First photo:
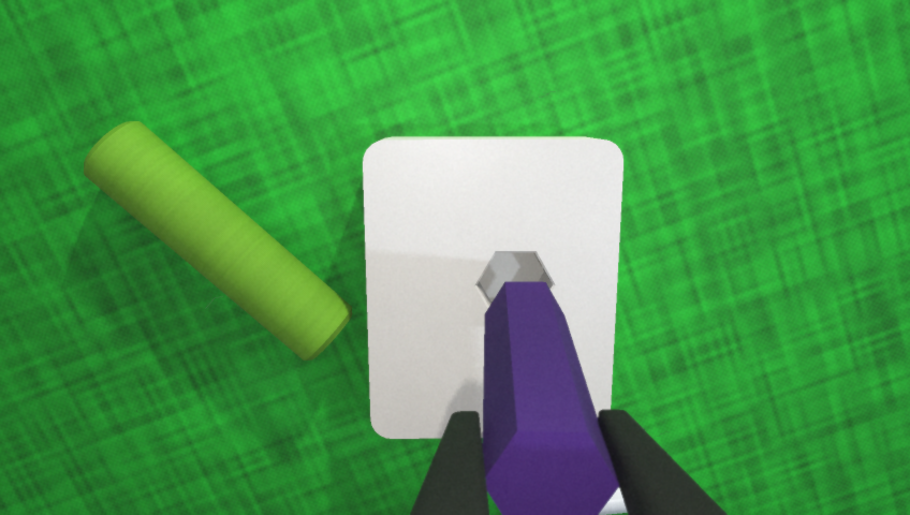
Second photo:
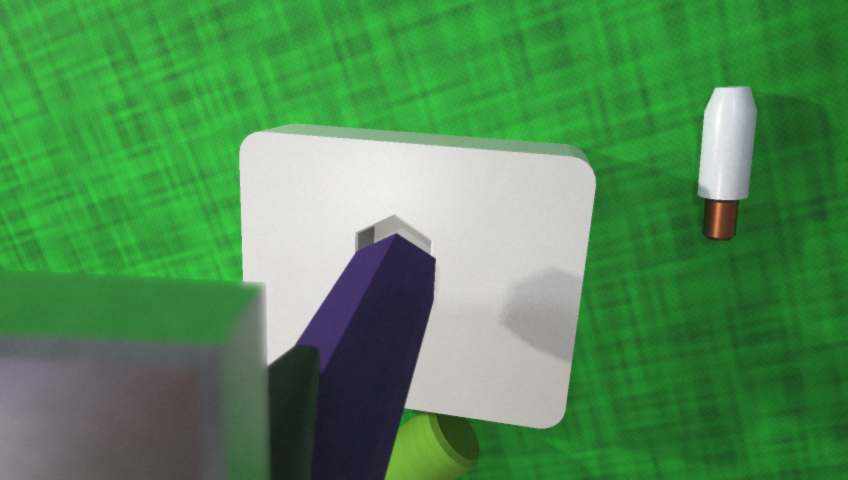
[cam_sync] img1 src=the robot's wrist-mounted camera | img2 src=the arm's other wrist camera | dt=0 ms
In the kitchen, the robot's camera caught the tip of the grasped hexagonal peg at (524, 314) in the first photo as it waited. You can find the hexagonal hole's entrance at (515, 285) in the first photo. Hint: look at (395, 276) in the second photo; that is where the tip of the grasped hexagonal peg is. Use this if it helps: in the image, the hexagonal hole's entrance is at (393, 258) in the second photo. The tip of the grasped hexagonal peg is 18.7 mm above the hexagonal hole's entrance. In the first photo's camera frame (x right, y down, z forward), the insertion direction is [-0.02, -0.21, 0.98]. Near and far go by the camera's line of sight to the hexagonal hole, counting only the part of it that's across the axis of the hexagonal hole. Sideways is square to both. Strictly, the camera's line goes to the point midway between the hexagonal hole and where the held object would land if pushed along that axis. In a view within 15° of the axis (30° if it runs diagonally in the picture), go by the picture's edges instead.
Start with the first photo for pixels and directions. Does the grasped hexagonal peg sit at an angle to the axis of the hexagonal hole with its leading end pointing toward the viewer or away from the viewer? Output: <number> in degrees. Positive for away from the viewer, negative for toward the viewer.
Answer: -1
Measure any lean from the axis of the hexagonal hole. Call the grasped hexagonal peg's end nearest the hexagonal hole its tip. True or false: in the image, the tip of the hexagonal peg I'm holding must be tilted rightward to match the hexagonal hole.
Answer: False
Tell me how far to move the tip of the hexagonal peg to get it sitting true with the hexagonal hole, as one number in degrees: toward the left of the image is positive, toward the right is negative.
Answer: 5°
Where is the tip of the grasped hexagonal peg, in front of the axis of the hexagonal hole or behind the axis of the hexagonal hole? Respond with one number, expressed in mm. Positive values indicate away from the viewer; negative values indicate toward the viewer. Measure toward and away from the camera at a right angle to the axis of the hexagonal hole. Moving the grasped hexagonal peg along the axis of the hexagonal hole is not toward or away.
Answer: 5.1
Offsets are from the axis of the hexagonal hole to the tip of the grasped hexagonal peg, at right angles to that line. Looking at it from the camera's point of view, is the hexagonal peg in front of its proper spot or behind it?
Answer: behind
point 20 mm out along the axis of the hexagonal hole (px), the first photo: (522, 301)
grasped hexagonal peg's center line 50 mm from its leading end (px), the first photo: (534, 382)
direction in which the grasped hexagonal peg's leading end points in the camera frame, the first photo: [0.05, -0.26, 0.96]
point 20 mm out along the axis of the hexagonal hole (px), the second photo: (376, 279)
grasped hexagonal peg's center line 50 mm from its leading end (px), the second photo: (353, 370)
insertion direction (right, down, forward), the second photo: [0.18, -0.27, 0.95]
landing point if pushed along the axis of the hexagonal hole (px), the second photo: (408, 256)
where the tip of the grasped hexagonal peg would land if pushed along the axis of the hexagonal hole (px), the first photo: (517, 299)
